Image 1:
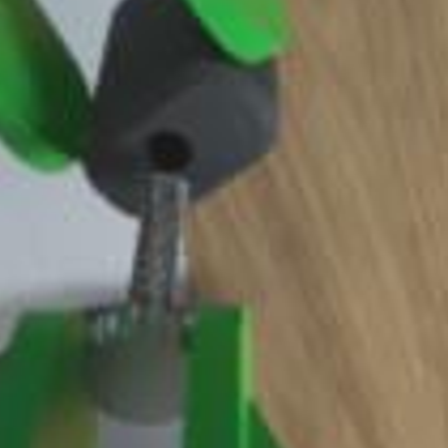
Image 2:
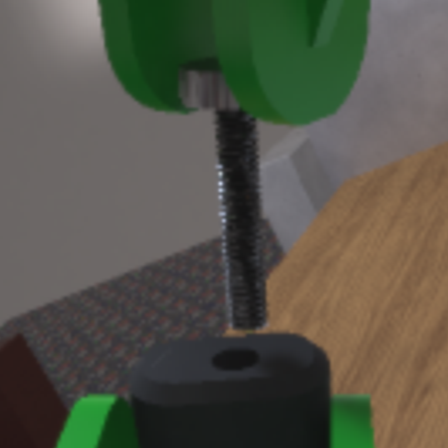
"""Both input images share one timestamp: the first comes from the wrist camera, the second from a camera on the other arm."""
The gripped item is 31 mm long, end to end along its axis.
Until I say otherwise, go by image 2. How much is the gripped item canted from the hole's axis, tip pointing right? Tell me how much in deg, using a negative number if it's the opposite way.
-1
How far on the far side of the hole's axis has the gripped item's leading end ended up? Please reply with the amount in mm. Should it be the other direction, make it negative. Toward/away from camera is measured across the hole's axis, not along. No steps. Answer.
2
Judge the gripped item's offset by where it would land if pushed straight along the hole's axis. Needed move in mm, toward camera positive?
2 mm
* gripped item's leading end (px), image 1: (165, 190)
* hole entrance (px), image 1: (167, 152)
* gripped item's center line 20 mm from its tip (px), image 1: (151, 304)
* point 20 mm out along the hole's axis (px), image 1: (157, 260)
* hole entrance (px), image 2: (235, 359)
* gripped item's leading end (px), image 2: (248, 323)
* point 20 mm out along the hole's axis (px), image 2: (220, 198)
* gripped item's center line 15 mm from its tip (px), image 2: (240, 204)
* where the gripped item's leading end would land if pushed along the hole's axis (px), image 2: (250, 350)
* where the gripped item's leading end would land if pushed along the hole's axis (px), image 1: (167, 173)
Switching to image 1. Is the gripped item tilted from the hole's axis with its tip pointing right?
yes
